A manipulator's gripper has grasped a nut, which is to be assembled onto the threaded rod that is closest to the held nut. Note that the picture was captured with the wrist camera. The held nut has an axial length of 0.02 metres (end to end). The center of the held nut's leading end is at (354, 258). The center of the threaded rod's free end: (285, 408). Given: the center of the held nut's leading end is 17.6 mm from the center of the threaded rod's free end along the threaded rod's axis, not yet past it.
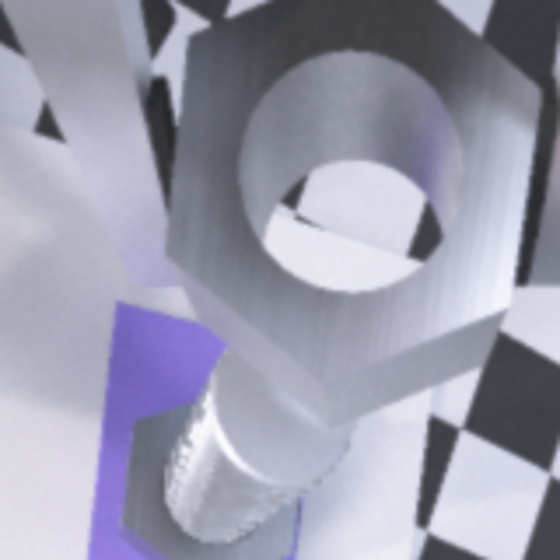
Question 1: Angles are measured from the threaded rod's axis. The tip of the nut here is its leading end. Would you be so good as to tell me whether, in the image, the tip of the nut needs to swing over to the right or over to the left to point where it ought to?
It needs to swing 20° over to the left.
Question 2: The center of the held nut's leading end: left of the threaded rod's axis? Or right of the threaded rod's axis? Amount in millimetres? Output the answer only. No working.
5 mm right
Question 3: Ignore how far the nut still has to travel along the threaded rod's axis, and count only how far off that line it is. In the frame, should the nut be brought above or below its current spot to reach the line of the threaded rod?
Below
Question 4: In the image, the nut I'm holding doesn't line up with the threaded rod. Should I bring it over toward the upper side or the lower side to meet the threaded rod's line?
lower
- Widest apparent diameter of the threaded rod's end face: 152 px
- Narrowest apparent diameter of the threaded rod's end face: 133 px
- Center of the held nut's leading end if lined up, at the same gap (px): (317, 370)
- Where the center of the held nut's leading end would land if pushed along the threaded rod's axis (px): (317, 311)
